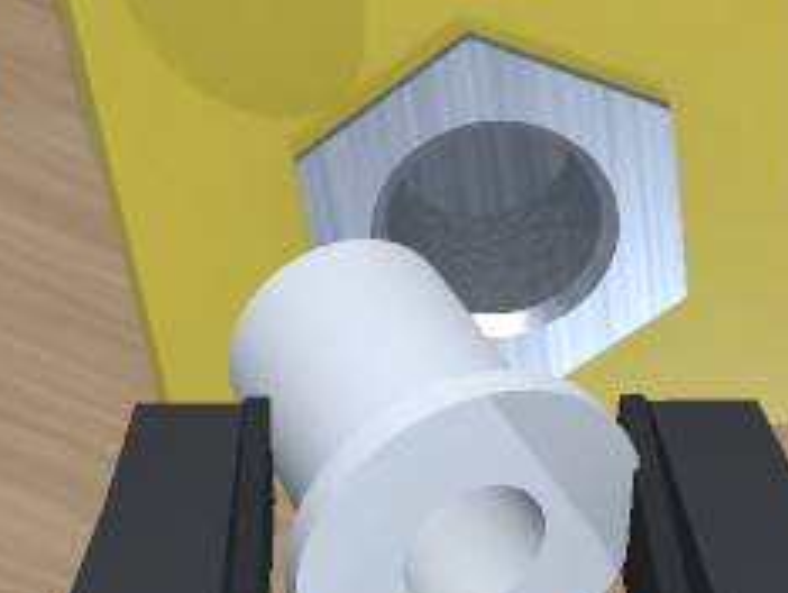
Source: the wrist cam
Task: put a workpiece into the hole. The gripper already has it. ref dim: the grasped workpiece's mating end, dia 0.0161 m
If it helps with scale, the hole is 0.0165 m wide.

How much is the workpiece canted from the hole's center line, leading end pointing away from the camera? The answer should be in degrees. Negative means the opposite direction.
-3.3
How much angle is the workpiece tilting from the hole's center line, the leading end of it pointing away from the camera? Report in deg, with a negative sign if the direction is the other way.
-3.3
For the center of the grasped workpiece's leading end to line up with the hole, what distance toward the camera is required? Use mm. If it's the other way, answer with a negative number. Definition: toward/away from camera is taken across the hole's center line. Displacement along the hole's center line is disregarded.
-1.4
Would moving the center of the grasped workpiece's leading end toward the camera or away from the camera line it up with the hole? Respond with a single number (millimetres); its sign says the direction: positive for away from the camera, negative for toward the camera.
1.4
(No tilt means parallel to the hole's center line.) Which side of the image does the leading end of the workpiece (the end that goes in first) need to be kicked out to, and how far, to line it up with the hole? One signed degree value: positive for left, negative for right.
-20.4°
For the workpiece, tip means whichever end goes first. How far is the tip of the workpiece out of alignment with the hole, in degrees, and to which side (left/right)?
20.4 degrees, left
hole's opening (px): [494, 232]
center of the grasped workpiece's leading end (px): [341, 342]
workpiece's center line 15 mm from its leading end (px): [429, 477]
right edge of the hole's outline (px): [603, 223]
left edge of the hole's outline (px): [386, 240]
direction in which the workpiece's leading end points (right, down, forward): [-0.35, -0.44, 0.83]
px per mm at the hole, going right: 13.2
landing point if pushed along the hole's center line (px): [341, 227]
